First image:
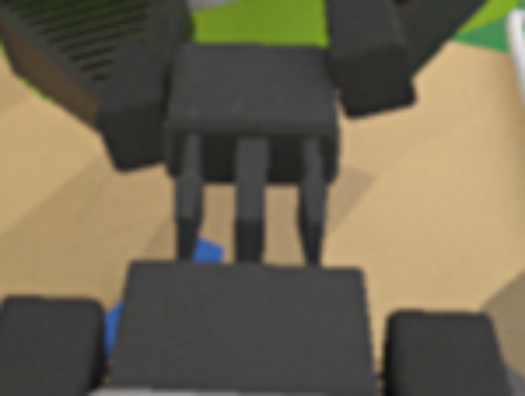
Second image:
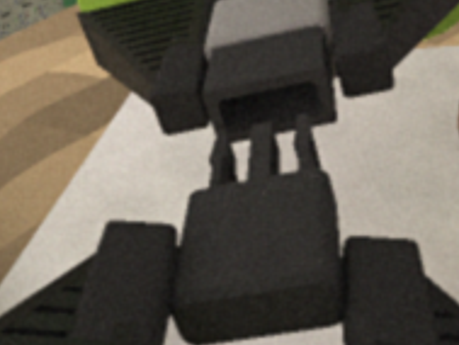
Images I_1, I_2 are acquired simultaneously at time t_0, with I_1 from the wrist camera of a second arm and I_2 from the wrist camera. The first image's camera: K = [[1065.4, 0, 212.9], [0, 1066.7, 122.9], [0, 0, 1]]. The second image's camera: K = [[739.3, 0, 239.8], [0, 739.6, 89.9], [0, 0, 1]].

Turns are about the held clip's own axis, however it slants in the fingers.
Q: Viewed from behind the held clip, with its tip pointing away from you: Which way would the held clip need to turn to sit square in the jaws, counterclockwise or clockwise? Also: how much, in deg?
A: Clockwise, 17°
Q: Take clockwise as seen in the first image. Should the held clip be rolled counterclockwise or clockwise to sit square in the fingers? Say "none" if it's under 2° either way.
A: Counterclockwise
